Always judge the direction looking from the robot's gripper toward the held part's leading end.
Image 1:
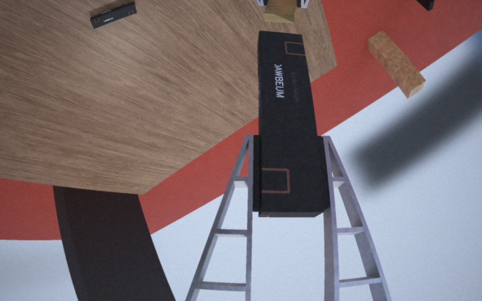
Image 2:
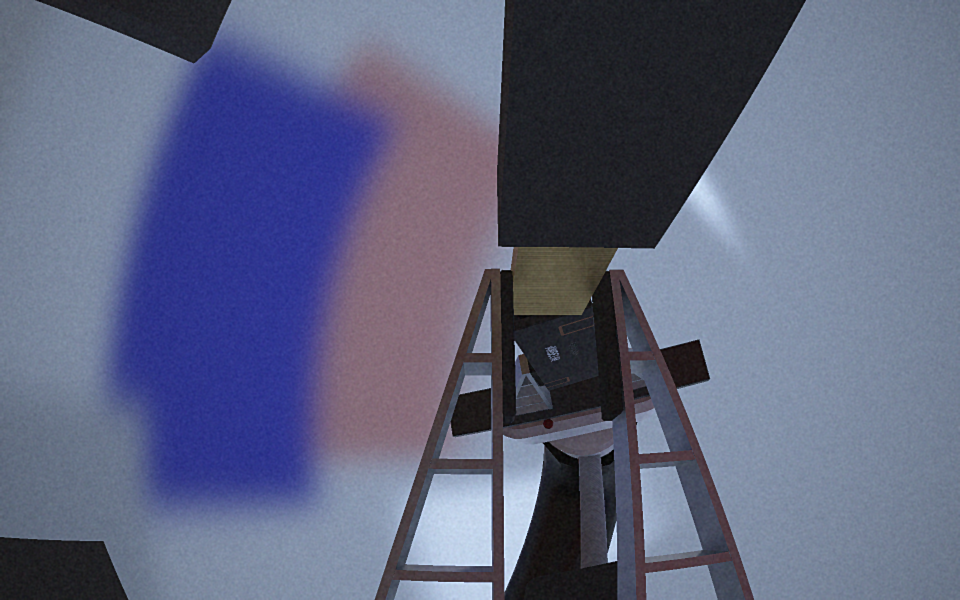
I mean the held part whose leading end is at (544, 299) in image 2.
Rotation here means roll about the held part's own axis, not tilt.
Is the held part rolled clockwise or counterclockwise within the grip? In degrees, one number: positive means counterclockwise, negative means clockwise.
-4.1

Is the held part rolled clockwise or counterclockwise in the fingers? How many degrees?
4.1° clockwise
